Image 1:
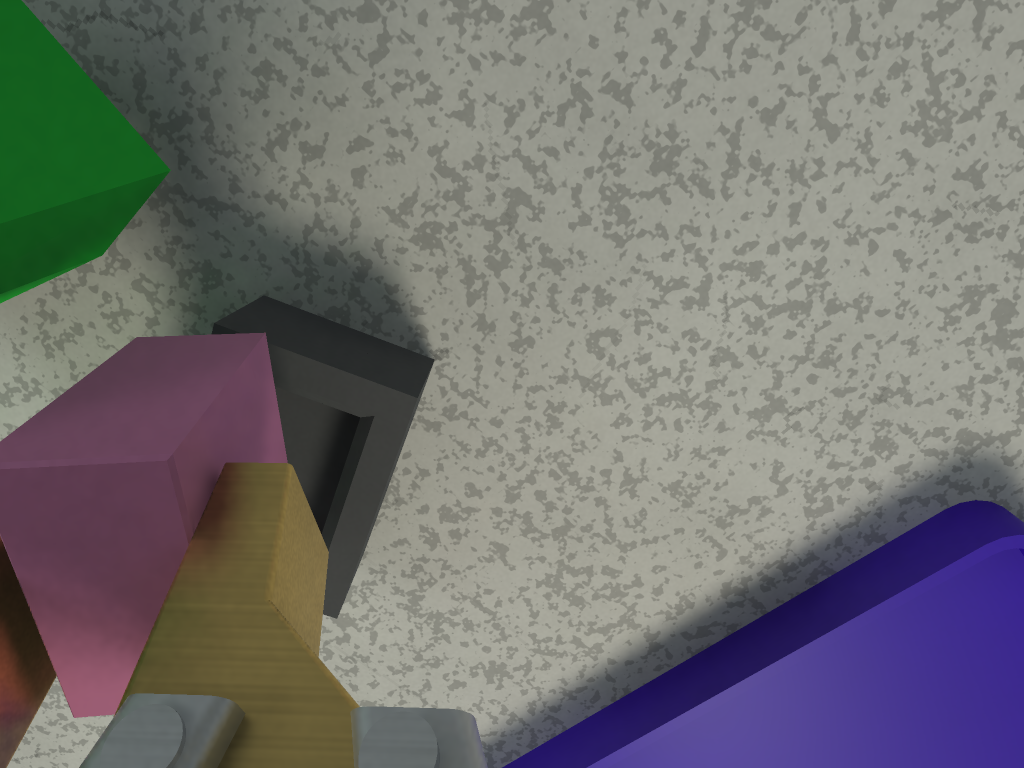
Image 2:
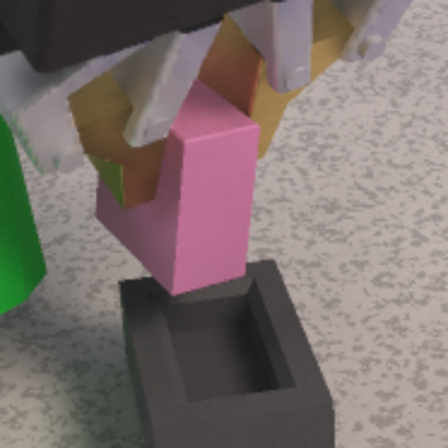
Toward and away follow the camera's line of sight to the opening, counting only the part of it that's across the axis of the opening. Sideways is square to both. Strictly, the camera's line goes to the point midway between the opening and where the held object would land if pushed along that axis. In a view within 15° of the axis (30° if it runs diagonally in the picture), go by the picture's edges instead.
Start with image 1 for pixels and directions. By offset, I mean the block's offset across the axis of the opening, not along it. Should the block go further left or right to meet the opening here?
right

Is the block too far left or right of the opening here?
left

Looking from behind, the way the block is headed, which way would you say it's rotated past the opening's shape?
Counterclockwise.

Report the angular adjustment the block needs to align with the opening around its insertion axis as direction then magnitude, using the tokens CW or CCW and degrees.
CW 21.8

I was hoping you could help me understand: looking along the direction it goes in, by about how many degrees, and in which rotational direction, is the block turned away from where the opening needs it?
21.8° counterclockwise

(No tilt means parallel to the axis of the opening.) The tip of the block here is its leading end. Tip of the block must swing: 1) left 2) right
2

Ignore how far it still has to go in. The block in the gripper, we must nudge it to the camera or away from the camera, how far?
Away from the camera, 8.8 mm.

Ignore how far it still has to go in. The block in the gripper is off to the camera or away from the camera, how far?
To the camera, 8.8 mm.

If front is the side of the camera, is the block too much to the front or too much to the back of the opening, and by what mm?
Too much to the front, 8.8 mm.
